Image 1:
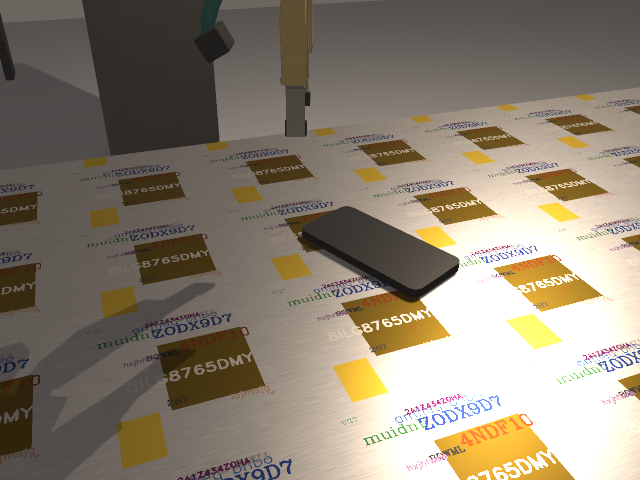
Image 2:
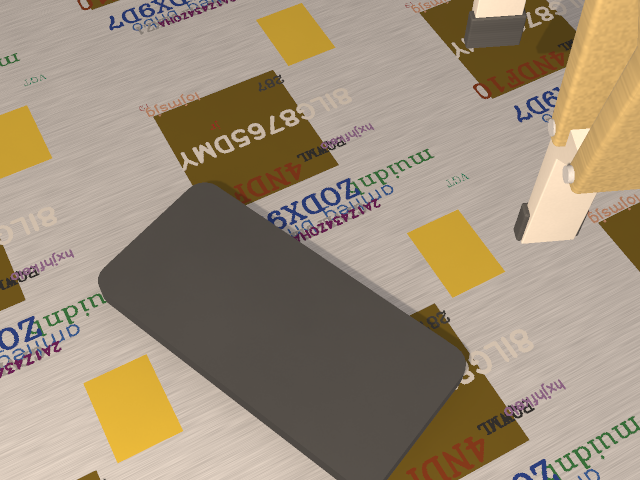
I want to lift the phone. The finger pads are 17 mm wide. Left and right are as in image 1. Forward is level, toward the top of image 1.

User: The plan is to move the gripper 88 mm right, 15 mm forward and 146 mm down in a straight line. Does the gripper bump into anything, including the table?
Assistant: Yes.
